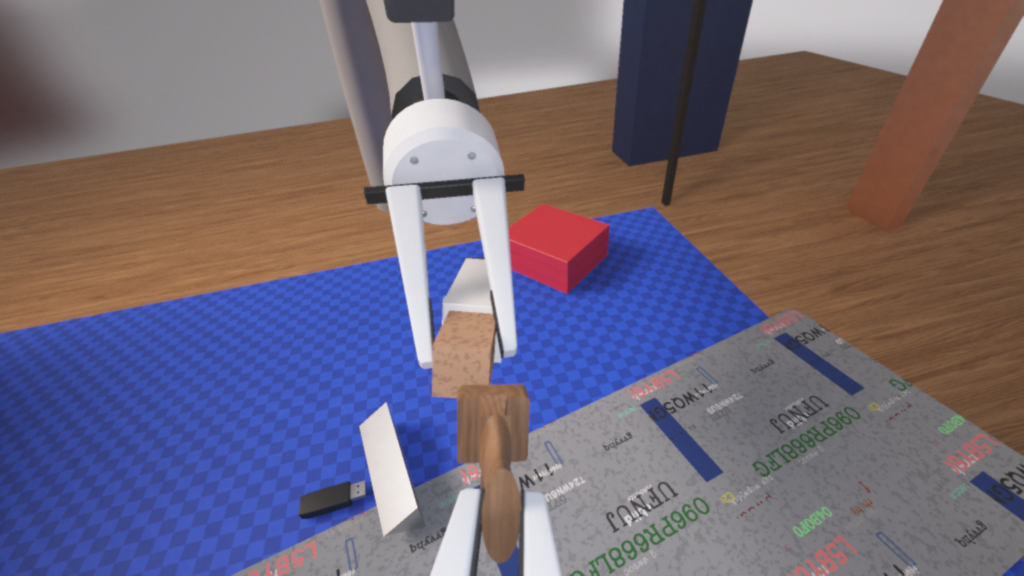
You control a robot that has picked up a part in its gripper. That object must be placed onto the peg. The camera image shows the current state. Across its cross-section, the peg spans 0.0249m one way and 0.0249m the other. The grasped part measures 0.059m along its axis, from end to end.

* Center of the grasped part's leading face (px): (491, 415)
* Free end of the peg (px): (460, 373)
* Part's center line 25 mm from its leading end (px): (494, 449)
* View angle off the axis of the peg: 31°
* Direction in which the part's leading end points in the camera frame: [-0.10, -0.23, 0.97]
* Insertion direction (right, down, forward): [0.03, -0.31, 0.95]
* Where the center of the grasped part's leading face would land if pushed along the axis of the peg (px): (492, 407)
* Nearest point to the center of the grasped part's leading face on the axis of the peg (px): (458, 380)
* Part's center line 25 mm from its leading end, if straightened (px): (486, 454)
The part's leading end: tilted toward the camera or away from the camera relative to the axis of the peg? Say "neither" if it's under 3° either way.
Away
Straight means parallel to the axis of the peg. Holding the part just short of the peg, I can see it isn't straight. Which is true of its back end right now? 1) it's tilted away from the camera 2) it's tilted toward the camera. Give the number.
2
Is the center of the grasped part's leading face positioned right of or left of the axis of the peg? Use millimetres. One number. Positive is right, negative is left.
16.7
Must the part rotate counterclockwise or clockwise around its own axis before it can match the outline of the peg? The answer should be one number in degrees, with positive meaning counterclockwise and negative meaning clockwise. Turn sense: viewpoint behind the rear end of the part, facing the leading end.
-2
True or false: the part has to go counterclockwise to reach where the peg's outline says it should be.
False.
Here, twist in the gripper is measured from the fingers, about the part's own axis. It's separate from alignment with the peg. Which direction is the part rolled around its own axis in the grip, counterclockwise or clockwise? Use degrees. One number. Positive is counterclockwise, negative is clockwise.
0
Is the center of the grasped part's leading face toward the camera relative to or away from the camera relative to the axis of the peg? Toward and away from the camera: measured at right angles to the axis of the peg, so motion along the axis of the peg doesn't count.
Away
